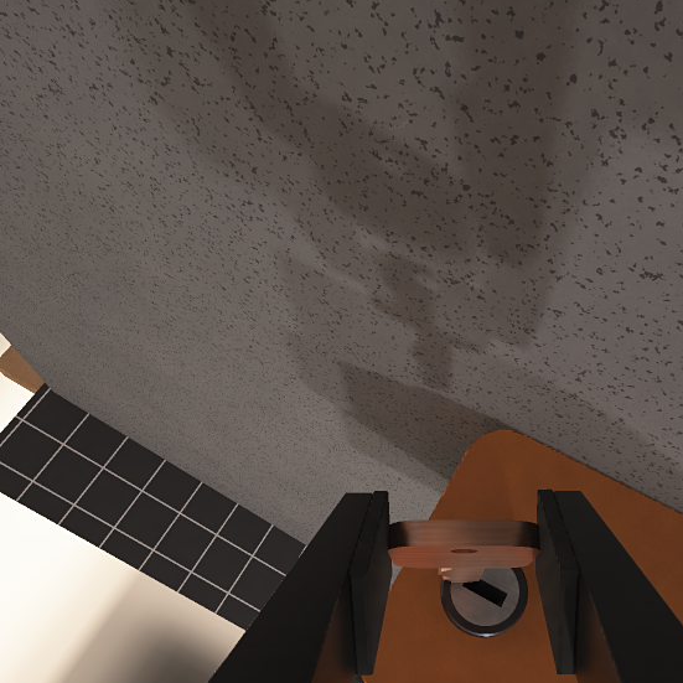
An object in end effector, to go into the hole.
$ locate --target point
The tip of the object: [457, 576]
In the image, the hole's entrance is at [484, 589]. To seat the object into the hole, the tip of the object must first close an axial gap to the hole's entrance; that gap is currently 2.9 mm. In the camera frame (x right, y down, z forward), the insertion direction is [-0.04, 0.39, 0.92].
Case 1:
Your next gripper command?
Twist the object 28 degrees clockwise, as seen from its rear end. Move the object 6.1 mm right and 2.5 mm down in the image. Then push it straight in.
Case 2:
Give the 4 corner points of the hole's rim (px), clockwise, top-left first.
[469, 572], [507, 593], [501, 607], [462, 586]
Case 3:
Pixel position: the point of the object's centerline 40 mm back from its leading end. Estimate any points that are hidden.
[463, 543]
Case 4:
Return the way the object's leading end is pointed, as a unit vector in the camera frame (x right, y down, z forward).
[-0.01, 0.37, 0.93]
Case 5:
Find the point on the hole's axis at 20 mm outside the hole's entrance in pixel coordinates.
[495, 576]
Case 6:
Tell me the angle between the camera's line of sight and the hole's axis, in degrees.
9 degrees
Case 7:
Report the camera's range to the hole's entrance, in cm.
14.3 cm
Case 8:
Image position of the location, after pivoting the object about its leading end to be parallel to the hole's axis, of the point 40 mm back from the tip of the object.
[471, 537]
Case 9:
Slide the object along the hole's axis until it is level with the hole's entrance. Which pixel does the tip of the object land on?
[456, 578]
